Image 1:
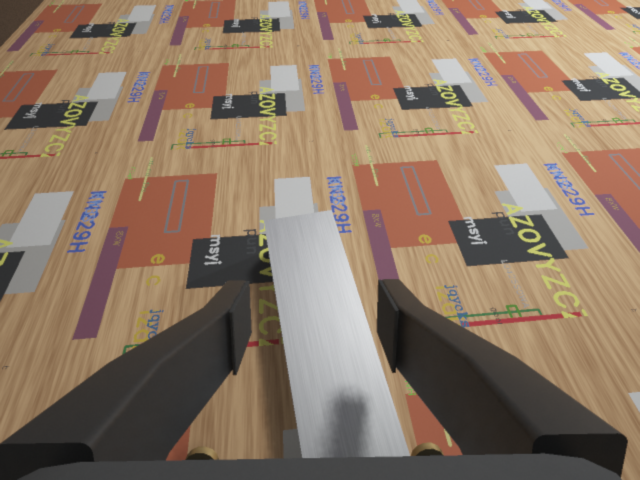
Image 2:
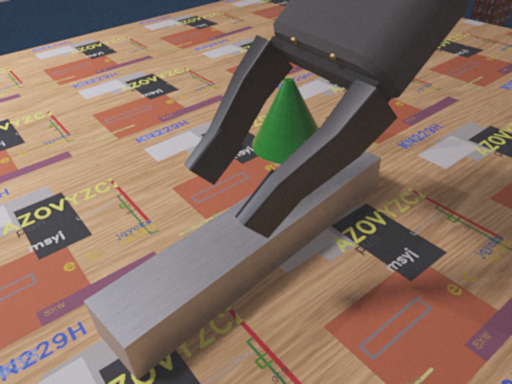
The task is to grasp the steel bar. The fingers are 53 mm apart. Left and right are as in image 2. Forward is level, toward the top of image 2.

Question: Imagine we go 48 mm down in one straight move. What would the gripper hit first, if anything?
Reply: The steel bar
